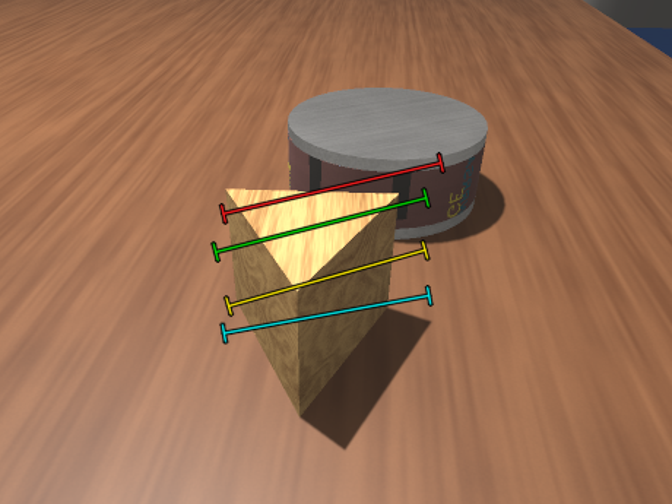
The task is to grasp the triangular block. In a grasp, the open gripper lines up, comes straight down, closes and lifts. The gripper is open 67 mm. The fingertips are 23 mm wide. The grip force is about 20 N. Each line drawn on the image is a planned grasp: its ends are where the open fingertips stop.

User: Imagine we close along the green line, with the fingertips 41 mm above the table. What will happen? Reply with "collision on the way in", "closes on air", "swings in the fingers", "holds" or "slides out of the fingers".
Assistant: holds
